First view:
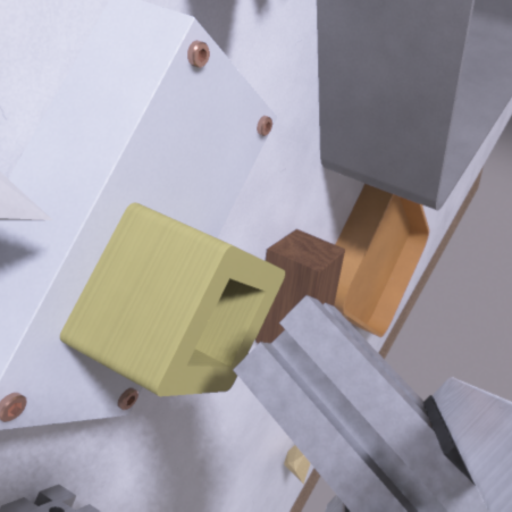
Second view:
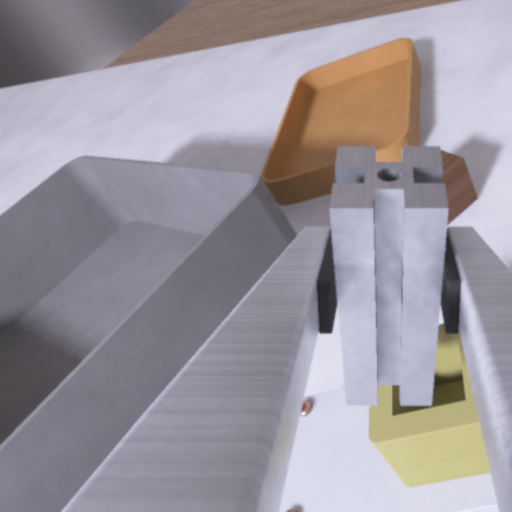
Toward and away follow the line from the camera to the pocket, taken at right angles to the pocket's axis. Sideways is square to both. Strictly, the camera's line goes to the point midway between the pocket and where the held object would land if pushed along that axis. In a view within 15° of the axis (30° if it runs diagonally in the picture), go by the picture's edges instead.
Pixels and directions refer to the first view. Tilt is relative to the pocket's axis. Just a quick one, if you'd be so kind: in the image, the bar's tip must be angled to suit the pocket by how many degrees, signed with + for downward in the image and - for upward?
+21°
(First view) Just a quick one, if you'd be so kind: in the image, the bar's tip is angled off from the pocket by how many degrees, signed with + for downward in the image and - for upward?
-21°
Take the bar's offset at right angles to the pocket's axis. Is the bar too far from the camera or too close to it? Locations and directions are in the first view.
Too close to the camera, by 9.1 mm.
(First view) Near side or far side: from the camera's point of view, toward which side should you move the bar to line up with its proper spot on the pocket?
Far side
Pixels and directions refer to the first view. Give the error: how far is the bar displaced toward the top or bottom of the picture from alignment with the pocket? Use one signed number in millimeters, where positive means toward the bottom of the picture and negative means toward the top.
-3.5 mm
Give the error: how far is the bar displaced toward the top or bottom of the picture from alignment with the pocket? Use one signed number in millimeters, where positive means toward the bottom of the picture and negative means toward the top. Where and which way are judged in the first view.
-3.5 mm
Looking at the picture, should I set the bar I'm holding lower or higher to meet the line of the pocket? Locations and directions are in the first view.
lower
